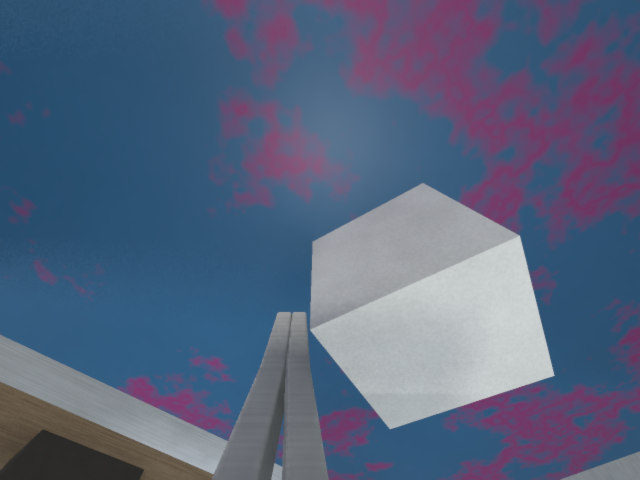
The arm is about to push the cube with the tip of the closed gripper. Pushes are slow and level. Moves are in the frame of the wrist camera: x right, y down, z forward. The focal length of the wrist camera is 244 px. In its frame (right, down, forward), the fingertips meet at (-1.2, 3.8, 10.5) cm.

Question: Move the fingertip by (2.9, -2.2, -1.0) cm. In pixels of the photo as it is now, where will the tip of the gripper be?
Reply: (364, 280)

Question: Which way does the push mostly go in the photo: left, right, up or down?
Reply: right

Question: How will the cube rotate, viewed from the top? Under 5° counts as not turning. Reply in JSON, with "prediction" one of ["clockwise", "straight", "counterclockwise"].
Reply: {"prediction": "clockwise"}
